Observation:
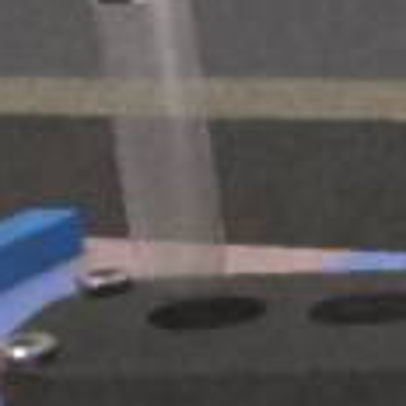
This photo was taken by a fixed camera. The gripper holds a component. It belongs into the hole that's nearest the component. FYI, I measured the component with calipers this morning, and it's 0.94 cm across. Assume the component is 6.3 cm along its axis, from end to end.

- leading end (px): (186, 299)
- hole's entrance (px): (206, 312)
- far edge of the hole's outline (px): (205, 297)
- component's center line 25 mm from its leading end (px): (150, 61)
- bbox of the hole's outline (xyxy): [145, 295, 267, 330]
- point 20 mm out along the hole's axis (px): (187, 127)
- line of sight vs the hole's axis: 75 degrees
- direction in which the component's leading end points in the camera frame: [0.14, 0.96, 0.24]
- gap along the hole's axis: 2.9 mm
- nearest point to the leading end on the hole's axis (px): (204, 286)
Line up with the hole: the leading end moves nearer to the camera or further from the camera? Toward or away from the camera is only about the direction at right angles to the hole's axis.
further
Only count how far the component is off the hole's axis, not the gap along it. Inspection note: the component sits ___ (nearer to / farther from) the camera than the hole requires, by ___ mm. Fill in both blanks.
Nearer to, 4.5 mm
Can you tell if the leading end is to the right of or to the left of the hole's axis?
left
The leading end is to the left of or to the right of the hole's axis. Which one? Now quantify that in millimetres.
left, 2.0 mm
